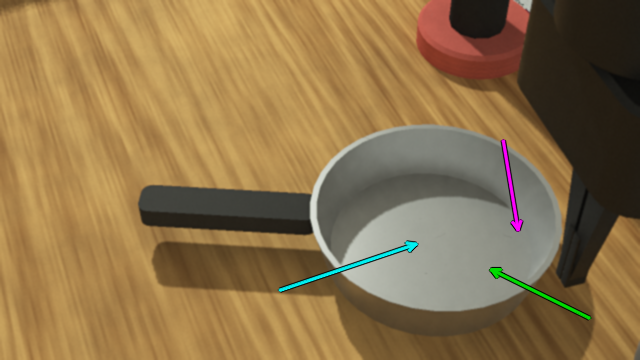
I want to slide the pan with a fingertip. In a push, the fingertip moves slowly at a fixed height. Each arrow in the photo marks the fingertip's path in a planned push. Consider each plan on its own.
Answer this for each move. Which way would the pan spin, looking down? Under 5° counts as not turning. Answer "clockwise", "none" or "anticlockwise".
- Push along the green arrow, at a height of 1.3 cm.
none
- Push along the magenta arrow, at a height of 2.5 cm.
clockwise
